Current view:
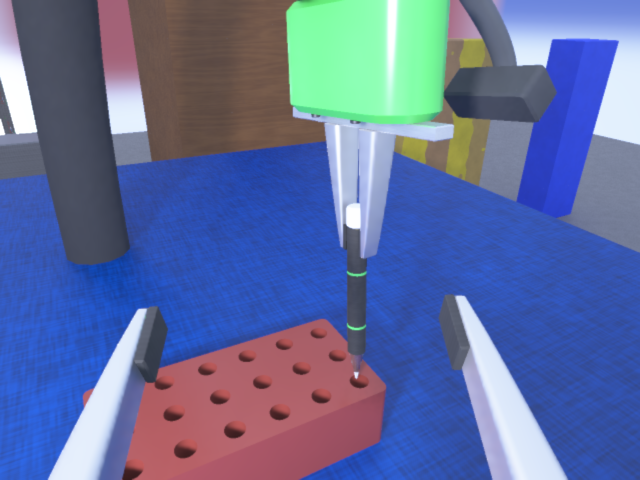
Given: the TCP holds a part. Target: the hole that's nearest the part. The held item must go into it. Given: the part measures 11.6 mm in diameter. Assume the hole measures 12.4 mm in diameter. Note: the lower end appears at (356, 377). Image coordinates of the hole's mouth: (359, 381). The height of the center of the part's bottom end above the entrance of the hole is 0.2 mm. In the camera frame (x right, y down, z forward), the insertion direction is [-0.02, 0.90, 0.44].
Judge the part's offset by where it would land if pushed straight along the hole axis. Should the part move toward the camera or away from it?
toward
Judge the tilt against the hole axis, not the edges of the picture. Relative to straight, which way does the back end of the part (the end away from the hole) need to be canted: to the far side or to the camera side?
Camera side
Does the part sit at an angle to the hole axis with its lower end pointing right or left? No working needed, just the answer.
right
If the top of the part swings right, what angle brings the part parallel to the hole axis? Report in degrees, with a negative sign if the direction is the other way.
+3
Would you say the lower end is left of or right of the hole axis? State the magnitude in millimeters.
2.0 mm left
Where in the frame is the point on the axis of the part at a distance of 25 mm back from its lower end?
(356, 345)
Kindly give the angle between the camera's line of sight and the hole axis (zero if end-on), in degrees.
47
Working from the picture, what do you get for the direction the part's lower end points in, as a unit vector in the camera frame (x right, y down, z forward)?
[0.03, 0.93, 0.37]
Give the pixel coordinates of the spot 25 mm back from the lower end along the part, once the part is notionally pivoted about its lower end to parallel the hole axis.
(358, 347)
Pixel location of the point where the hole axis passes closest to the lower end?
(359, 381)
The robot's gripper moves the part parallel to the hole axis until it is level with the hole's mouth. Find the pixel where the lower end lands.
(356, 377)
